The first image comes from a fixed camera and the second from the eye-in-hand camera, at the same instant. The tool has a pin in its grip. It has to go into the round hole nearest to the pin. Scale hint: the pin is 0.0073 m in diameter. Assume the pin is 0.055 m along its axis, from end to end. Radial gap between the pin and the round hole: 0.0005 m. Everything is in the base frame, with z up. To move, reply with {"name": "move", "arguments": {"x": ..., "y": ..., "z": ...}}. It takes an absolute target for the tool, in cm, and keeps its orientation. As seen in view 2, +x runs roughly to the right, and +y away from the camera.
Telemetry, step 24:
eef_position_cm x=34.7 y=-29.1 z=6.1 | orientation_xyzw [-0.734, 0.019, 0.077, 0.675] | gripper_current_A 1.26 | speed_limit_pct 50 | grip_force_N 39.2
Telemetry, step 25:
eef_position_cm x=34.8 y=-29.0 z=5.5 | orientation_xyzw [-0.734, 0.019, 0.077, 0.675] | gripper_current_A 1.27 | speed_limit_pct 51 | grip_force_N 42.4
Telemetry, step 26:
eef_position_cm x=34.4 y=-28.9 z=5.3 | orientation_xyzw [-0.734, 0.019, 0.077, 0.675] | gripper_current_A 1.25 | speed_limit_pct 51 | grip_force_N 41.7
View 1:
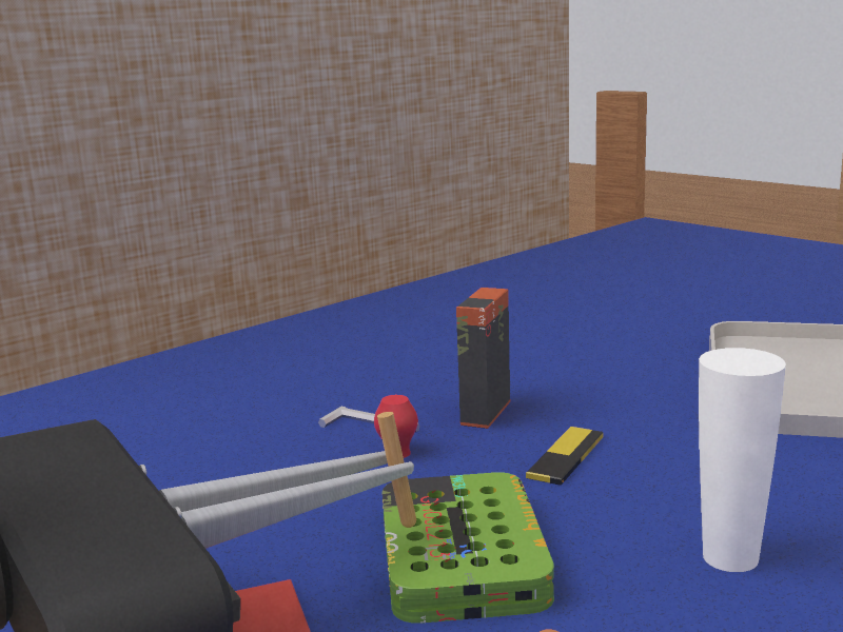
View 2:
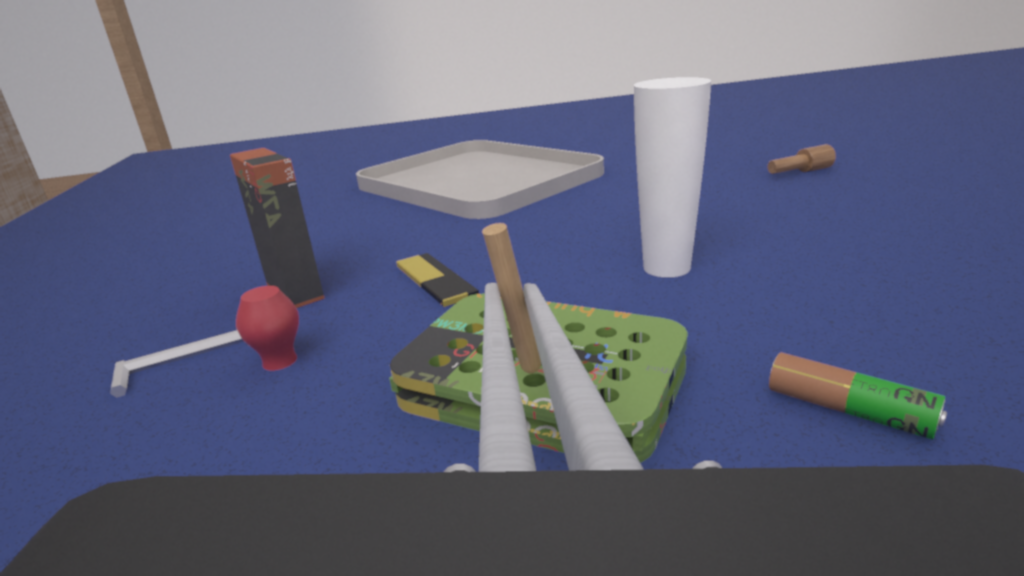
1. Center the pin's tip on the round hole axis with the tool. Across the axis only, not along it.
{"name": "move", "arguments": {"x": 34.4, "y": -28.7, "z": 5.3}}
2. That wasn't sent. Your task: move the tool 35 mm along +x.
{"name": "move", "arguments": {"x": 37.9, "y": -28.9, "z": 5.3}}
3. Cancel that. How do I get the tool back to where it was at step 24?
{"name": "move", "arguments": {"x": 34.7, "y": -29.1, "z": 6.1}}
